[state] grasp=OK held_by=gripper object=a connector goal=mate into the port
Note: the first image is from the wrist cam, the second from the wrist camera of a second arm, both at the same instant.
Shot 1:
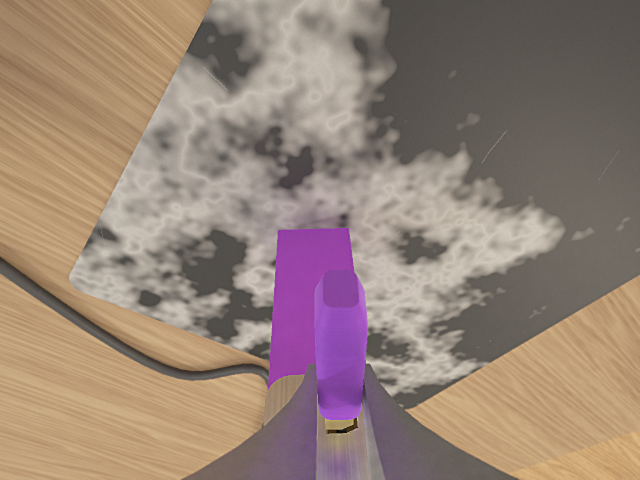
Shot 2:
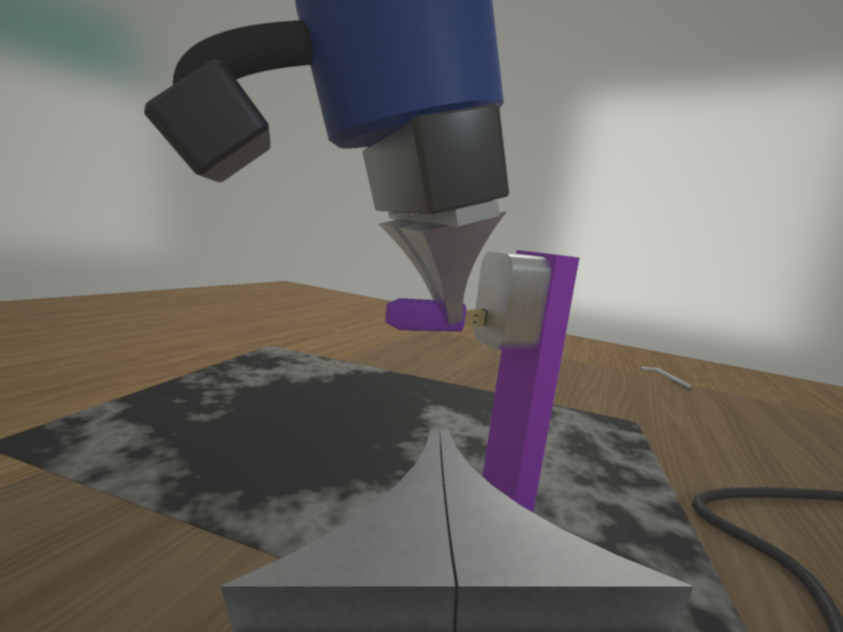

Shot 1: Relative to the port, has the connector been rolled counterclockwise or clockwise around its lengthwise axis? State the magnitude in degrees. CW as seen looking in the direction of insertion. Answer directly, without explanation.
Clockwise, 2°
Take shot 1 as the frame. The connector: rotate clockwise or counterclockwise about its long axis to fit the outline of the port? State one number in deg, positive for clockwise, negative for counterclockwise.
-2
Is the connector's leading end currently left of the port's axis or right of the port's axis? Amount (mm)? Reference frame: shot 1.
Left, 0.8 mm
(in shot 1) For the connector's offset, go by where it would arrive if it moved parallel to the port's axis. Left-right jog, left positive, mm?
-0.8 mm
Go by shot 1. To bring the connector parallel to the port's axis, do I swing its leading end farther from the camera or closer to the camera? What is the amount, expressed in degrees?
Closer, 1°
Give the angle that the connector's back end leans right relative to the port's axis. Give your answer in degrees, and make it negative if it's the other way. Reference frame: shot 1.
-1
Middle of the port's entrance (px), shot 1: [341, 417]
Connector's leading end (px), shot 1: [338, 414]
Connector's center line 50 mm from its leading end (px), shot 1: [340, 290]
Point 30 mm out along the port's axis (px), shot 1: [345, 352]
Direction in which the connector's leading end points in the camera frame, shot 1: [0.02, 0.74, 0.67]
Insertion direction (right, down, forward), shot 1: [0.01, 0.75, 0.66]
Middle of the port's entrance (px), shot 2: [482, 316]
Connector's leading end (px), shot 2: [481, 317]
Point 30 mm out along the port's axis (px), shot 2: [429, 315]
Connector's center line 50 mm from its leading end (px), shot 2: [388, 313]
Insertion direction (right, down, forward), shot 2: [0.93, 0.03, 0.35]
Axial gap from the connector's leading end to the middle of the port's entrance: 1.1 mm
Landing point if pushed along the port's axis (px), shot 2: [483, 317]
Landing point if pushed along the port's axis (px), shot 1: [338, 416]
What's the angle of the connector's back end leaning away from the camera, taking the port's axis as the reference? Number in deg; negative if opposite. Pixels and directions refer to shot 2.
-1
